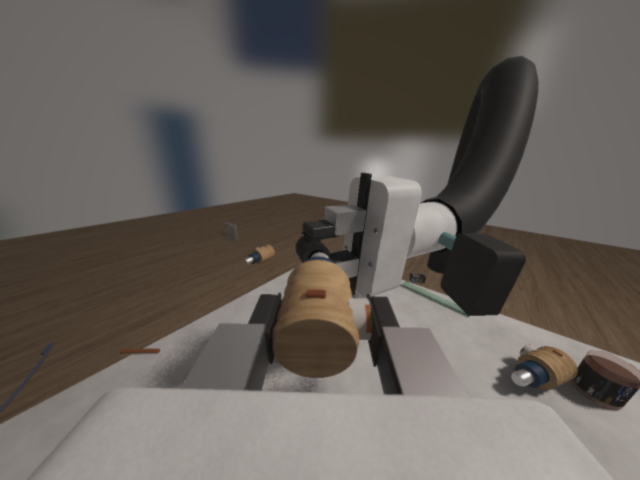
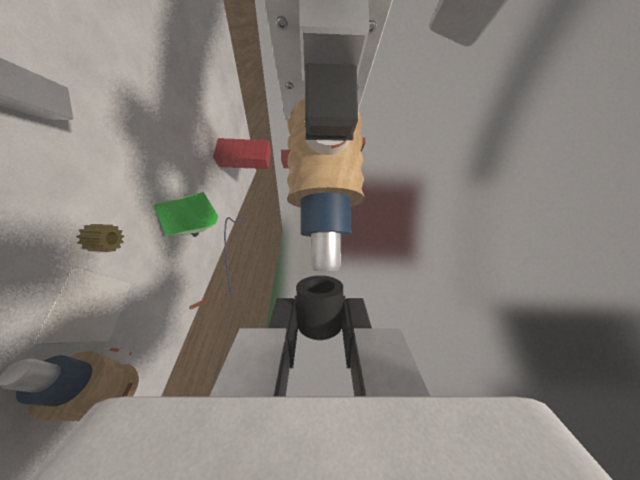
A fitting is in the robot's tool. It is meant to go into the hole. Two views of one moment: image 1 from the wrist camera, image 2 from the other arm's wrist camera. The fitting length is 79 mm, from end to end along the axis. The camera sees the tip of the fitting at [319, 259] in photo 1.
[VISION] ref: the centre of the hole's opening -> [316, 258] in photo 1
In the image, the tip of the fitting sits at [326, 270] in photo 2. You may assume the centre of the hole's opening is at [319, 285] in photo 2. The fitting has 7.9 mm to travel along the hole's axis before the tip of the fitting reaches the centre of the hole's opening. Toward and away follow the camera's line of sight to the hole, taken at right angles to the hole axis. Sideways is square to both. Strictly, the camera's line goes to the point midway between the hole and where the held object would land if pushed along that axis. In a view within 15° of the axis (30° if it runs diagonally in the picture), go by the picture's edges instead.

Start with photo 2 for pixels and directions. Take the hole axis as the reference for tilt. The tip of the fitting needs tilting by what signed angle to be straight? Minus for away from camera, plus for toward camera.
-22°
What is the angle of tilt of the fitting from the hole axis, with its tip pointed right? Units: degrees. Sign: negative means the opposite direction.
0
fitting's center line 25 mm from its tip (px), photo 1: [318, 278]
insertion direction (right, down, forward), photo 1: [-0.35, -0.40, 0.85]
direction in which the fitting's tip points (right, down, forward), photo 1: [0.02, -0.41, 0.91]
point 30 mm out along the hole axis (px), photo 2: [319, 227]
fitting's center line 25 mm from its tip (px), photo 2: [325, 220]
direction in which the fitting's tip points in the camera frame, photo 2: [0.01, 0.99, -0.11]
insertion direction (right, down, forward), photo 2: [0.01, 0.96, 0.27]
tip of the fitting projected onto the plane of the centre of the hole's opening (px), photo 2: [326, 285]
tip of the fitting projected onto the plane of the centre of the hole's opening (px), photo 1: [316, 254]
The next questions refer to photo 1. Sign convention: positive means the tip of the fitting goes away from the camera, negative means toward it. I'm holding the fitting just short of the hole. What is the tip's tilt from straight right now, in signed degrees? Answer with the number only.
13
